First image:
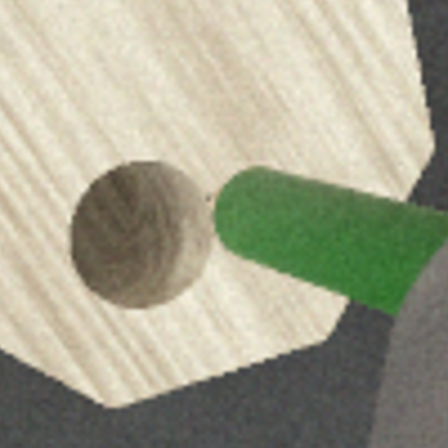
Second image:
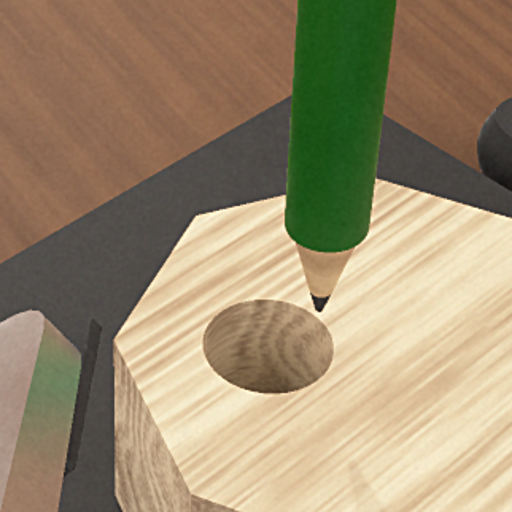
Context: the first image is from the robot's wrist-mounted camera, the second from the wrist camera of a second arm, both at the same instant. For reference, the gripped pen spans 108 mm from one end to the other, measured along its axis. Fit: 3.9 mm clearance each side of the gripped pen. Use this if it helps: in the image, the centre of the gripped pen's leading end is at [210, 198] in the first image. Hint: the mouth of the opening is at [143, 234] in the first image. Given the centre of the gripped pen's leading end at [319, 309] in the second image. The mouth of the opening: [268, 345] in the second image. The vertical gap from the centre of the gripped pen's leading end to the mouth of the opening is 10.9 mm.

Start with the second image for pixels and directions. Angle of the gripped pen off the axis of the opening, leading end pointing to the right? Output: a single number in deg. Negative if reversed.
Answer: 1.9
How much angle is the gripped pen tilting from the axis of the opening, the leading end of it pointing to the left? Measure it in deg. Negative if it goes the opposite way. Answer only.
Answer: -1.9
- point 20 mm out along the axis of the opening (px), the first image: [199, 250]
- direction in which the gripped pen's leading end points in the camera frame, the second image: [-0.02, 0.66, 0.75]
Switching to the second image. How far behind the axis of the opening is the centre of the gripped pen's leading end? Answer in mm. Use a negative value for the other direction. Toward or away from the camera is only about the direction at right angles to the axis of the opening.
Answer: -3
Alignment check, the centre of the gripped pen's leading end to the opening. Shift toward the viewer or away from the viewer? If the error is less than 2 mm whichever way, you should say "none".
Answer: away
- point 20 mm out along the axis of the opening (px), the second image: [279, 237]
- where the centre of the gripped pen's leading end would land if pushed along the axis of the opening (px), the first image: [179, 191]
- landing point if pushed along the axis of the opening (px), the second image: [311, 365]
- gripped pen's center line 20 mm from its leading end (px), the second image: [329, 192]
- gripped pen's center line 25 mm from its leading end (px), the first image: [292, 224]
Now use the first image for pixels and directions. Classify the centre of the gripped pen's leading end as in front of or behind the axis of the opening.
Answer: behind
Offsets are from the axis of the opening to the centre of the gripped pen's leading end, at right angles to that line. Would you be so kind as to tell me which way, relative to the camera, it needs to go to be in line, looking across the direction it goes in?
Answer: Toward the camera
